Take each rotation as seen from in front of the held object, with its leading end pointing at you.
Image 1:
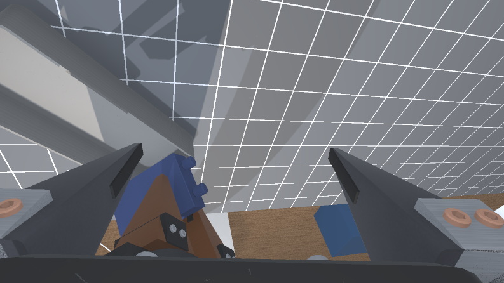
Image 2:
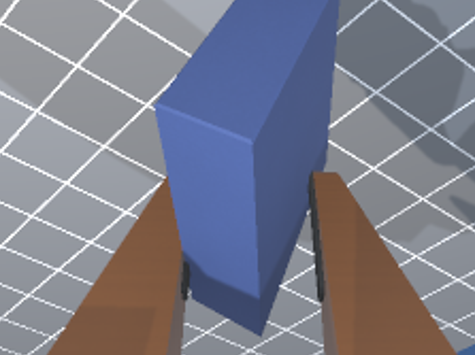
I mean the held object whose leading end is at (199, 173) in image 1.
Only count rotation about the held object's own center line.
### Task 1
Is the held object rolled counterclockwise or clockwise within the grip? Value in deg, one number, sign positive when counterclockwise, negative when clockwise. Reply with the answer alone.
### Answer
25
